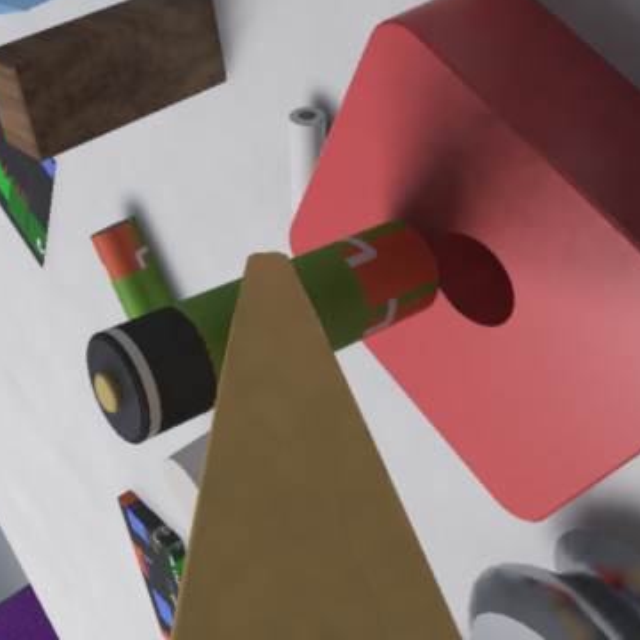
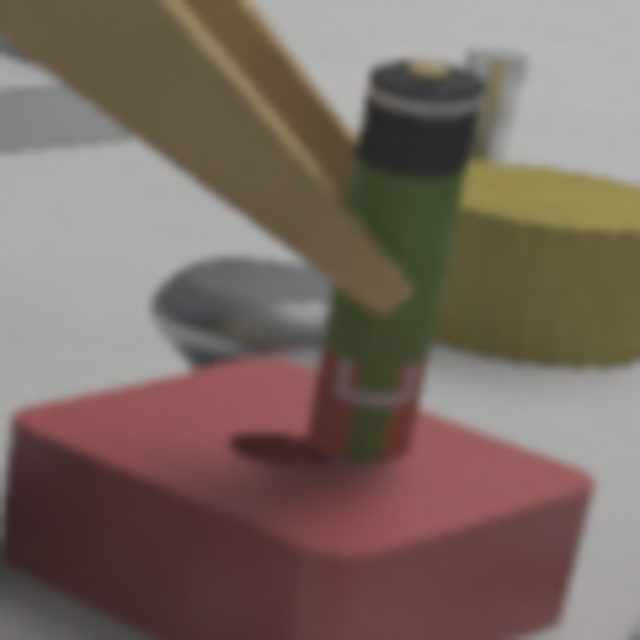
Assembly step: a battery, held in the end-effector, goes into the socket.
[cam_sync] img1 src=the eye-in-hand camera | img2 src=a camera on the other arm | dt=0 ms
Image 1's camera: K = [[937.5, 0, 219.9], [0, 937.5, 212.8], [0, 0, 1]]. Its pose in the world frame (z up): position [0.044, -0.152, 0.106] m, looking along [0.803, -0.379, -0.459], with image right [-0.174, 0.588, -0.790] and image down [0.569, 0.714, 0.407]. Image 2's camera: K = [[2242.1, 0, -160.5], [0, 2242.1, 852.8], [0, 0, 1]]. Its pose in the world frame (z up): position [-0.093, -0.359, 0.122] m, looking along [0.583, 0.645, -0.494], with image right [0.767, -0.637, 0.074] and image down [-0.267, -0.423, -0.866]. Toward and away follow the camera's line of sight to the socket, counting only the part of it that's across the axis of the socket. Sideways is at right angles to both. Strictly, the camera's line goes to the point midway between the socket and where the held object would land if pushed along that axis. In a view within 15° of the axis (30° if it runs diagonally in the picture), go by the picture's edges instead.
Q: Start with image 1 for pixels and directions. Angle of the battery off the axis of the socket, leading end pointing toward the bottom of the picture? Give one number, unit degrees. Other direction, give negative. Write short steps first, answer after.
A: Leading end at (404, 266)
50 mm back along its center line: (113, 389)
If it were straight, that would be at (123, 440)
The difference has a component of 46.0 px toward the top of the picture
At about 8.22 px/mm, that's 46.0 / 8.22 = 5.6 mm
Its rear end leans asin(5.6 / 50) = 6° that way, so its leading end points toward the bottom of the picture
Final answer: 6

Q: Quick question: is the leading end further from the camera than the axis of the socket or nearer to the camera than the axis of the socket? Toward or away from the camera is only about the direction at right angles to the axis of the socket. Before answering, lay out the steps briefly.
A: Image 1: leading end at (404, 266), socket at (471, 280)
Image 2: leading end at (358, 441), socket at (280, 448)
Let g be the gap along the axis, d the offset away from image 1's camera, and s the offset downward in image 1
s ≈ -6.9 mm
In image 1 it looks 6.8 mm out along the axis: 0.79 g + 0.62 d + 0.02 s = 6.8
In image 2 it looks 10.3 mm across the axis (right is positive): 0.78 d - 0.63 s = 10.3
Solving: g = 2.8 mm, d = 7.6 mm
Final answer: further

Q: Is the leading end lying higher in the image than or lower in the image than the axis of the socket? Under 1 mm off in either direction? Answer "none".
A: higher

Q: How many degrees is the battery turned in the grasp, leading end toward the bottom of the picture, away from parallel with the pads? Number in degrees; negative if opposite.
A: 0

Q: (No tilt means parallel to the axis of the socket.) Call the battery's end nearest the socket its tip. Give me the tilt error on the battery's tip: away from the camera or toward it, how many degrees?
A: Away from the camera, 6°

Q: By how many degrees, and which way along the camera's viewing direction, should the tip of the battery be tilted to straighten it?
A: 6° toward the camera

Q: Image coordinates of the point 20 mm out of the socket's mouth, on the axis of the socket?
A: (370, 346)

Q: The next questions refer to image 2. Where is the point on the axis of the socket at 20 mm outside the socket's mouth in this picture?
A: (305, 306)

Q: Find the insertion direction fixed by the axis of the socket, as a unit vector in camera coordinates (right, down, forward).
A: [-0.07, 0.87, 0.49]

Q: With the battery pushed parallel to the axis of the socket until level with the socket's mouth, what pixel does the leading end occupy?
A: (354, 460)

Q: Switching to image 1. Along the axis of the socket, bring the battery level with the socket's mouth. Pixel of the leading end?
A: (417, 258)

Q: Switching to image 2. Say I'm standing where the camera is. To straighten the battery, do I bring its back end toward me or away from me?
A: Away

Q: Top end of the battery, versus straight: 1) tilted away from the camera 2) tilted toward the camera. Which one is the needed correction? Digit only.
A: 1

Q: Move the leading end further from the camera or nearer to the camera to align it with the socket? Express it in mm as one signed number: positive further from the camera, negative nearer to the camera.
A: 0.3
